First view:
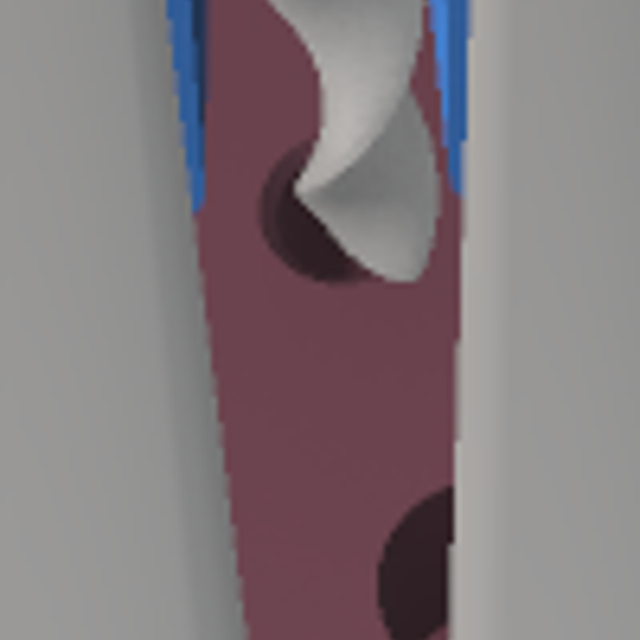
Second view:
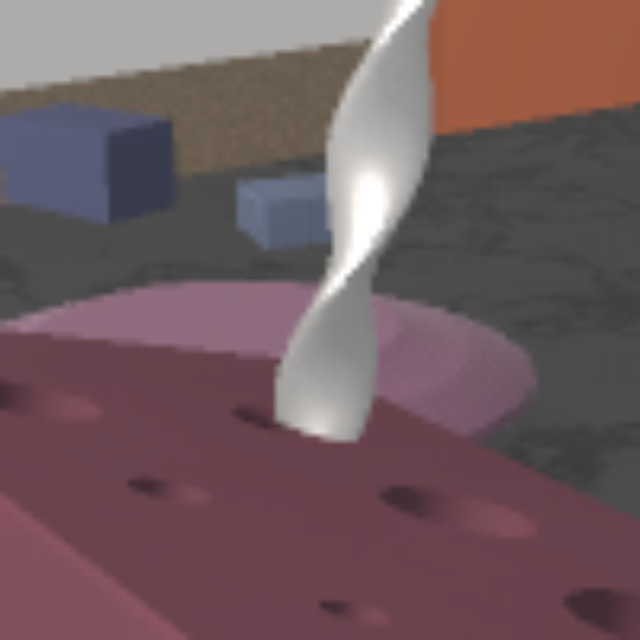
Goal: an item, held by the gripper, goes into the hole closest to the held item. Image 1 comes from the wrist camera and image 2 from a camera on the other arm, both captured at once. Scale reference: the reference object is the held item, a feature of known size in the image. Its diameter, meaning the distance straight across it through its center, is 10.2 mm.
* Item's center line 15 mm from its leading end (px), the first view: (360, 128)
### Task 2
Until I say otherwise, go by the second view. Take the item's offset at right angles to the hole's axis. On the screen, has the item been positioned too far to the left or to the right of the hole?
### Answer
It has been positioned too far to the right.
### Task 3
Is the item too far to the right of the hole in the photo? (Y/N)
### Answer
Y
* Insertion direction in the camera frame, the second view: [-0.17, 0.95, 0.26]
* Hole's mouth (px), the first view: (346, 205)
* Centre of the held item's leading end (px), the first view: (372, 234)
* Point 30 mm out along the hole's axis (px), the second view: (354, 142)
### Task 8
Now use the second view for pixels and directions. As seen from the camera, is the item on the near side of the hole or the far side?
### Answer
near
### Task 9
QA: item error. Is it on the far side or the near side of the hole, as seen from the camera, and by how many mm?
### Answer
Near side, 2 mm
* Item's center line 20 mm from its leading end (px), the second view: (356, 242)
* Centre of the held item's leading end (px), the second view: (315, 429)
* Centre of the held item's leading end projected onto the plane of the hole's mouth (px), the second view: (314, 431)
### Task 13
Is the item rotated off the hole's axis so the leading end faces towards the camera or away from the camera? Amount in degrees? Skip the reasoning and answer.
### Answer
0°
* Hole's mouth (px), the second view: (291, 423)
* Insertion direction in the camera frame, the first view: [0.01, 0.62, 0.79]
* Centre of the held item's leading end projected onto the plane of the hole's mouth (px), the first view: (372, 235)
